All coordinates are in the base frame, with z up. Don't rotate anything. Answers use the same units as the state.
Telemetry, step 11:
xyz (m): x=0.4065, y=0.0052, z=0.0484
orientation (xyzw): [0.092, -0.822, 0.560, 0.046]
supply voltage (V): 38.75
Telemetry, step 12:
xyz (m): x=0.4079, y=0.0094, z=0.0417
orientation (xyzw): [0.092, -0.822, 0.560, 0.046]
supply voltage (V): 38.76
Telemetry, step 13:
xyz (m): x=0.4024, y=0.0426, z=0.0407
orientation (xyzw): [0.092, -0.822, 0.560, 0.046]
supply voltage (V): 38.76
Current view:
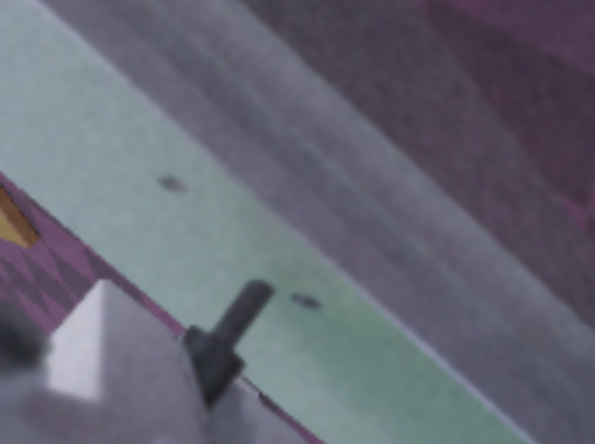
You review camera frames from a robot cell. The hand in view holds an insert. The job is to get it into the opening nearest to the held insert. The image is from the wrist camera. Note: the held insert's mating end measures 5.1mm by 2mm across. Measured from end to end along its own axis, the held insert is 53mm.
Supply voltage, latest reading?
38.76 V
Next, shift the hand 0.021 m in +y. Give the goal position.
x=0.4024, y=0.0636, z=0.0407
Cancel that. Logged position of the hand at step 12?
x=0.4079, y=0.0094, z=0.0417
